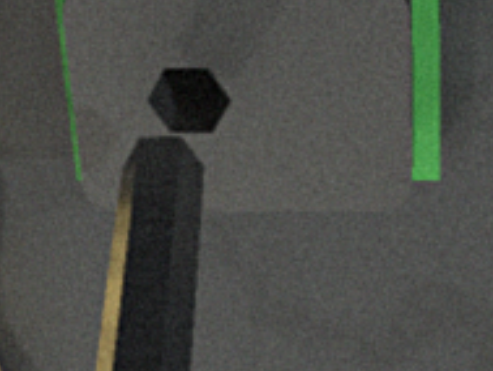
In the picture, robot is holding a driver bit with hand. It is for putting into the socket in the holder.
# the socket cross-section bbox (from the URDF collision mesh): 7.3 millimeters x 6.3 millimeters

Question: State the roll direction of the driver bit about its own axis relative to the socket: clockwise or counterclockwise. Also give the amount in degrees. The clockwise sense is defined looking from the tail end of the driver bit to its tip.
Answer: 0 deg
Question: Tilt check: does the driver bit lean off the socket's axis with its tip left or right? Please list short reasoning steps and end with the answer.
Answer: Tip at (163, 165)
20 mm back along its center line: (150, 299)
If it were straight, that would be at (134, 300)
The difference has a component of 15.7 px right
At about 13.42 px/mm, that's 15.7 / 13.42 = 1.2 mm
Its tail end leans asin(1.2 / 20) = 3° that way, so its tip points left
So: left
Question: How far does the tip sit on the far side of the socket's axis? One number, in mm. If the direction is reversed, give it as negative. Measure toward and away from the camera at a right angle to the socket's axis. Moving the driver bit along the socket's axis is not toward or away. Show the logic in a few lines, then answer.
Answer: Tip at (163, 165), socket at (189, 100)
Gap along the axis ≈ 8.1 mm
Pushed straight in, it lands at (173, 117)
Its miss has a component of 19.9 px to the far side
Scale that way ≈ 10.2 px/mm
Offset = 19.9 / 10.2 = 2.0 mm
So: 2.0
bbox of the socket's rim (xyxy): [148, 67, 229, 133]
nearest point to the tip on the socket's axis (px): (179, 147)
